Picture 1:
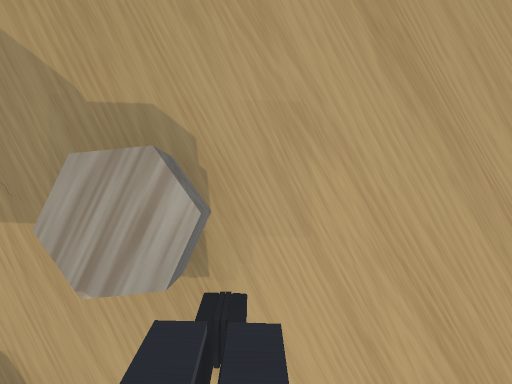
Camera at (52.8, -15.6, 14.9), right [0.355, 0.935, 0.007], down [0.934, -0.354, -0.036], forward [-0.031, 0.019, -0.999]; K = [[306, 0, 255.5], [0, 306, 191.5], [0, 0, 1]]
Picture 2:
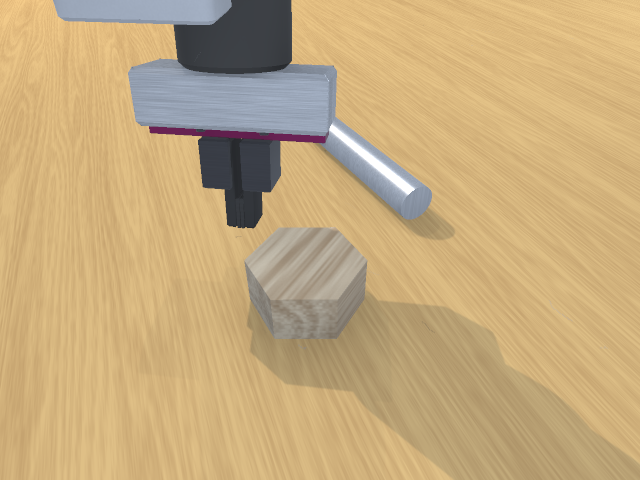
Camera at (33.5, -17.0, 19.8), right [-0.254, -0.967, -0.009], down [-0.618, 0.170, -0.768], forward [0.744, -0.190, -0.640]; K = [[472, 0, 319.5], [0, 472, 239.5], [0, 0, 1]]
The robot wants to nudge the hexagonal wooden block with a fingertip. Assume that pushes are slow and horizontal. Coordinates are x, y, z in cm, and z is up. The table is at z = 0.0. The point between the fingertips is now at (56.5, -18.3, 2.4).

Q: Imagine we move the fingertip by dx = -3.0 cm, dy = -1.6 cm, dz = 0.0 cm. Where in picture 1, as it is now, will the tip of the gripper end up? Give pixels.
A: (163, 256)

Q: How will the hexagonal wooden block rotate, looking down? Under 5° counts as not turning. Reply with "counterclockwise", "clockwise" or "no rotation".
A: no rotation
